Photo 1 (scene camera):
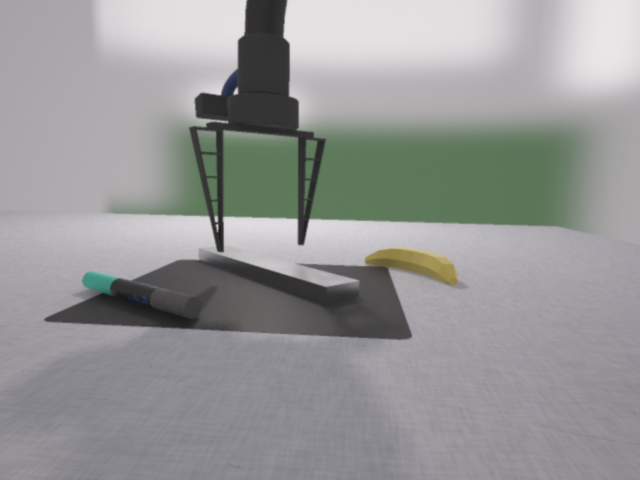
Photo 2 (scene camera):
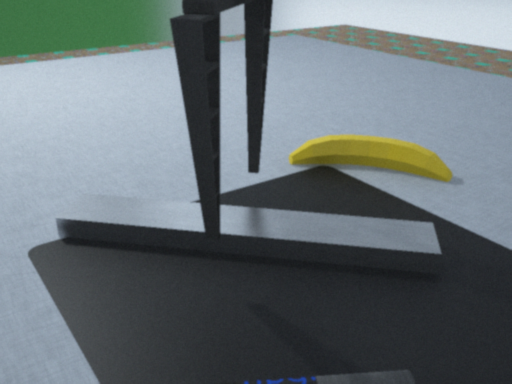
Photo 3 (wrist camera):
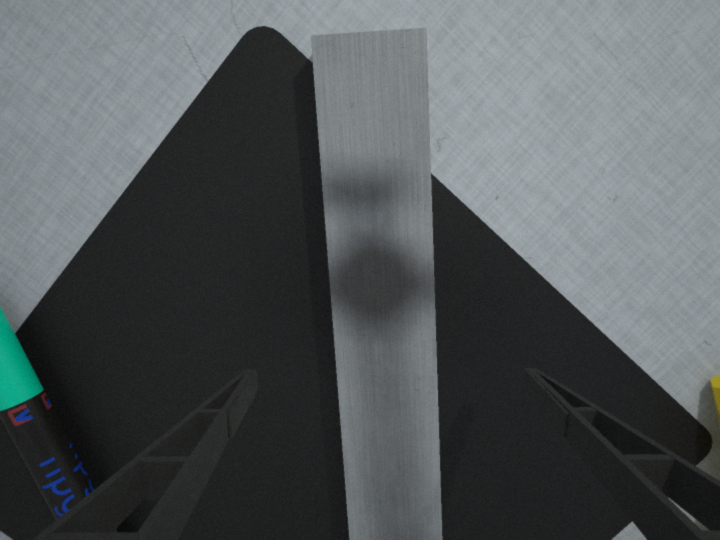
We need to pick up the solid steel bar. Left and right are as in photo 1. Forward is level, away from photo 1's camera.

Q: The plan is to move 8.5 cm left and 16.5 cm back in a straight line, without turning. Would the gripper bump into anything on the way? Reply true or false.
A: false
